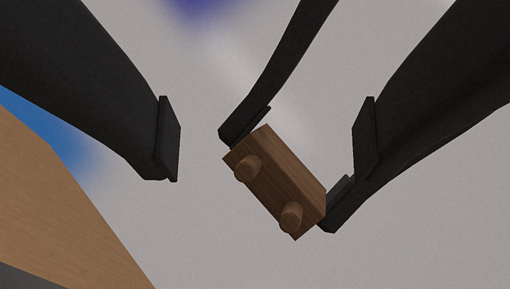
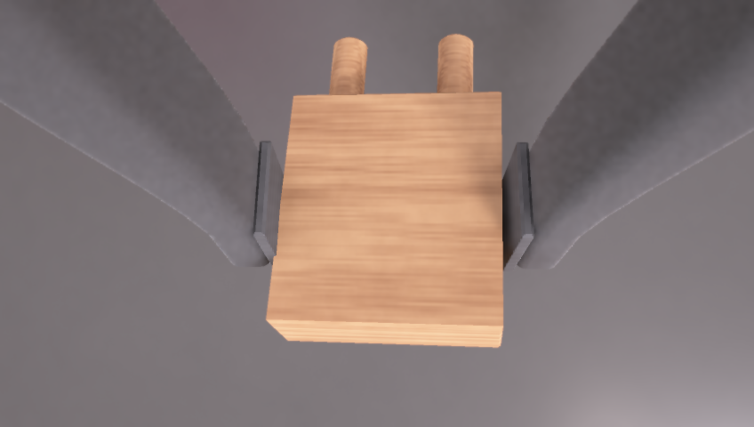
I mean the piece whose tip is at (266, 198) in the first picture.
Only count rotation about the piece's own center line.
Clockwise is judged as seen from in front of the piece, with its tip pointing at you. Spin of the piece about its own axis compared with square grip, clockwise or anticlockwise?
clockwise

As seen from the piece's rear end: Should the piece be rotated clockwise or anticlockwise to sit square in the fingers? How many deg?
clockwise, 6°

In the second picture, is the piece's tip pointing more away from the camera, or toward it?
away
